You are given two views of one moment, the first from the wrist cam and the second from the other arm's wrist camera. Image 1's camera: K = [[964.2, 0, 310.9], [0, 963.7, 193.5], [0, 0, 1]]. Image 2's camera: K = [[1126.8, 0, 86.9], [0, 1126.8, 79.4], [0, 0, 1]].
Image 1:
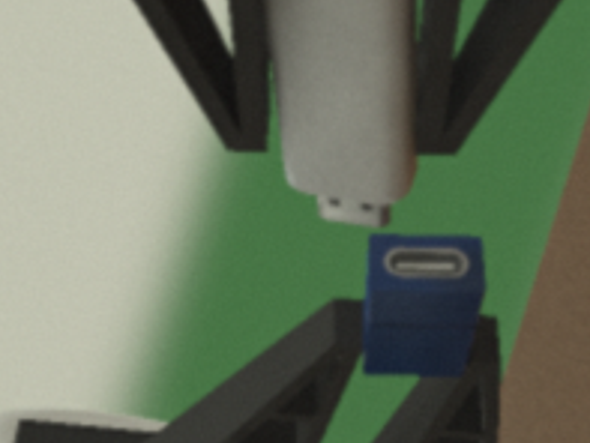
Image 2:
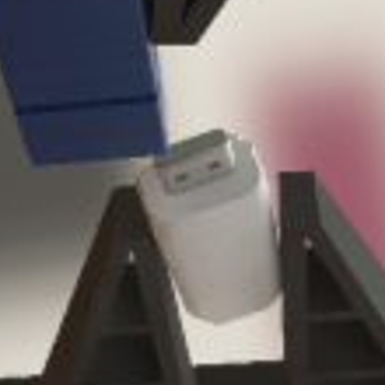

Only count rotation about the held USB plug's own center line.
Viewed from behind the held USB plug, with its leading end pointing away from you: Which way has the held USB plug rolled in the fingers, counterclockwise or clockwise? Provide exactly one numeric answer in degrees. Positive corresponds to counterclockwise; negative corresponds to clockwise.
-14.4
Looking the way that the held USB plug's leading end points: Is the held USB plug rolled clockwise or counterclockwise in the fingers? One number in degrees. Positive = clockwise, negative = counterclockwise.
14.4
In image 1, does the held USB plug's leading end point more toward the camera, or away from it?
away
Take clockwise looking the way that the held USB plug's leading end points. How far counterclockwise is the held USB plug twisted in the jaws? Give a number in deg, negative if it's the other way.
-14.4
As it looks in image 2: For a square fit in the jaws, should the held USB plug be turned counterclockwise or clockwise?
clockwise
